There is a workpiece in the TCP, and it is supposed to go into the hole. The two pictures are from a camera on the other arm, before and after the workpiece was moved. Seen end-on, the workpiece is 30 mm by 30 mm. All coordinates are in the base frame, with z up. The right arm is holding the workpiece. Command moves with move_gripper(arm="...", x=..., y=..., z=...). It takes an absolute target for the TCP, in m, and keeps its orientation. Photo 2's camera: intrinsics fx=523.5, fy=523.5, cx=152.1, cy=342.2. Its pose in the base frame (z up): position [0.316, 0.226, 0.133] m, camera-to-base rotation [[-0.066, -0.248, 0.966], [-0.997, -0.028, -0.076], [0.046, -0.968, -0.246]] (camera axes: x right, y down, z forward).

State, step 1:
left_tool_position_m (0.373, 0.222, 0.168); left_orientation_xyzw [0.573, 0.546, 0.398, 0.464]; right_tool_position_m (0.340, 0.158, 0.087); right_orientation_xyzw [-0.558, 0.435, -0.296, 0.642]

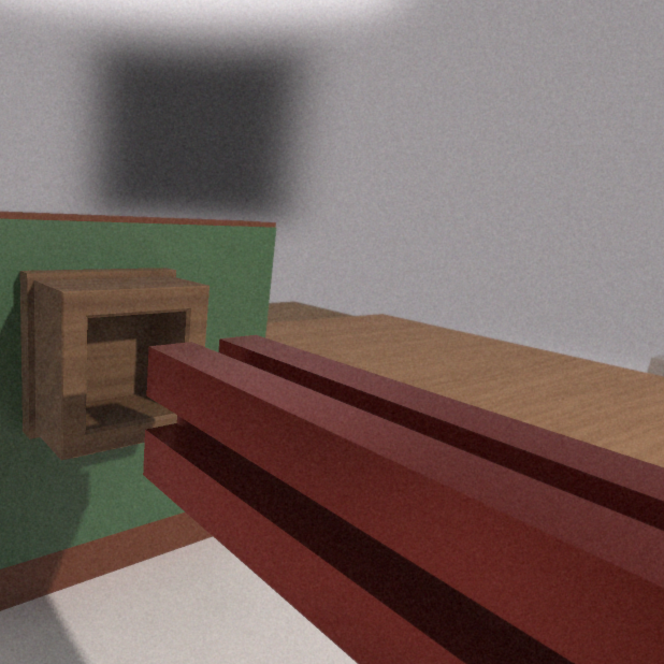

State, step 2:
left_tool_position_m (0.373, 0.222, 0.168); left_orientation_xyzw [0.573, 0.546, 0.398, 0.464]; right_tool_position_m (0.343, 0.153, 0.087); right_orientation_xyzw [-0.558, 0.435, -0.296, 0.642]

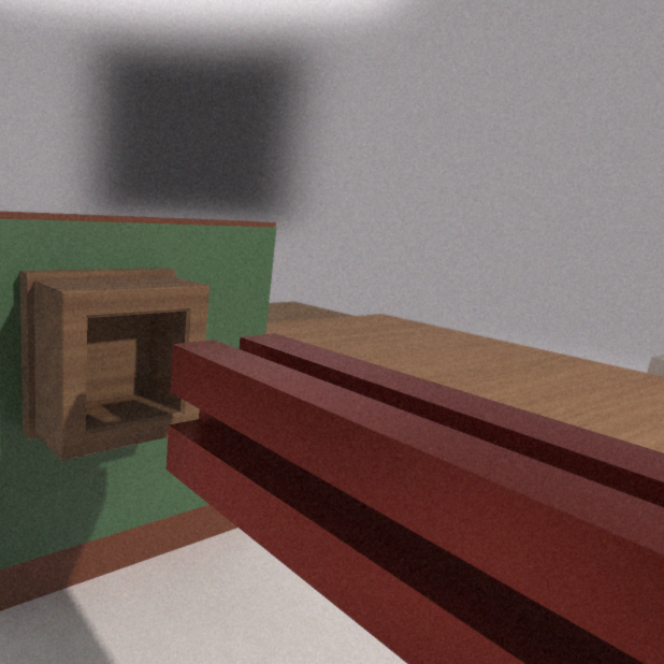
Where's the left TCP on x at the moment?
0.373
